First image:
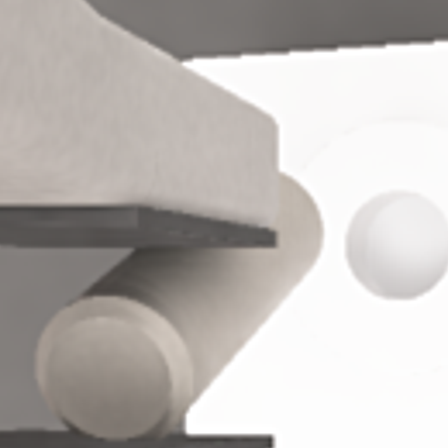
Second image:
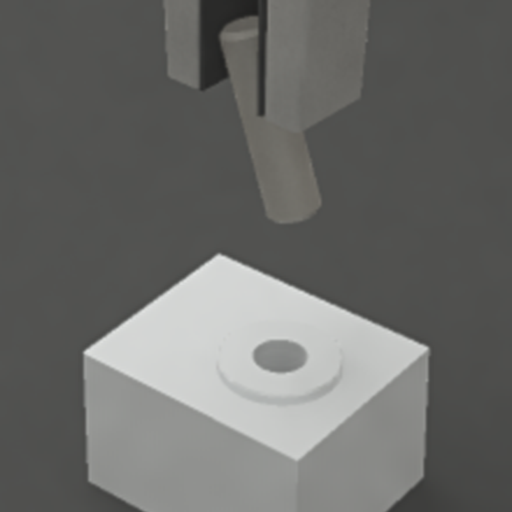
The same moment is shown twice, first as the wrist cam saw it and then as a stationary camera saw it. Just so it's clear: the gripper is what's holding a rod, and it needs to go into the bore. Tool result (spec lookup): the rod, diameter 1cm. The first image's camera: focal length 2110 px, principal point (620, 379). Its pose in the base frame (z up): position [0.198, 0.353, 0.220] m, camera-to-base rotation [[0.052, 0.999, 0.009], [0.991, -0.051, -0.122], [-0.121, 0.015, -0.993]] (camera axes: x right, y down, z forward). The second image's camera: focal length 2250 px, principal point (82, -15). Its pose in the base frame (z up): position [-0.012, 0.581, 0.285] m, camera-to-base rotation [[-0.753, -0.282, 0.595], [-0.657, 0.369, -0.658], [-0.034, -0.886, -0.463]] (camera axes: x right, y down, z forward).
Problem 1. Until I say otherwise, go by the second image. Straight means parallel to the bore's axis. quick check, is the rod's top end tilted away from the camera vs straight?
yes
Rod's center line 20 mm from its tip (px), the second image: (268, 111)
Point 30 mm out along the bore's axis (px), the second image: (281, 219)
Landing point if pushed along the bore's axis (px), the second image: (294, 346)
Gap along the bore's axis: 29.3 mm
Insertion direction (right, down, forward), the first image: [0.12, -0.02, 0.99]
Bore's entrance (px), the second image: (280, 356)
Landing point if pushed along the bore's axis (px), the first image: (357, 244)
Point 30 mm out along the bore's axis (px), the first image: (310, 227)
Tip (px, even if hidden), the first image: (265, 225)
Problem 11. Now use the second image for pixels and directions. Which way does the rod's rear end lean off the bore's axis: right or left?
Left
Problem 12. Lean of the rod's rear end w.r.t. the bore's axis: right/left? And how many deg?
14° left
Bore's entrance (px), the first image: (398, 245)
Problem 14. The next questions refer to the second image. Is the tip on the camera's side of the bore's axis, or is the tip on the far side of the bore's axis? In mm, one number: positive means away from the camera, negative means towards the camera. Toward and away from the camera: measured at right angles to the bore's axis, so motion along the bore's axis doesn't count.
2.9
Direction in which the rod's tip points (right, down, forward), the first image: [0.10, -0.32, 0.94]
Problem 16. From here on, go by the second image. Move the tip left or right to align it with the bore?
Left
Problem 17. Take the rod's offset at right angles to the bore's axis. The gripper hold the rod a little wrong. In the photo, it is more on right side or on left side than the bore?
Right side
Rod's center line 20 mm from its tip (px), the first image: (188, 300)
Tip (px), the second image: (295, 213)
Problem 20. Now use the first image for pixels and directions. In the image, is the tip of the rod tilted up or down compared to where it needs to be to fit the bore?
up
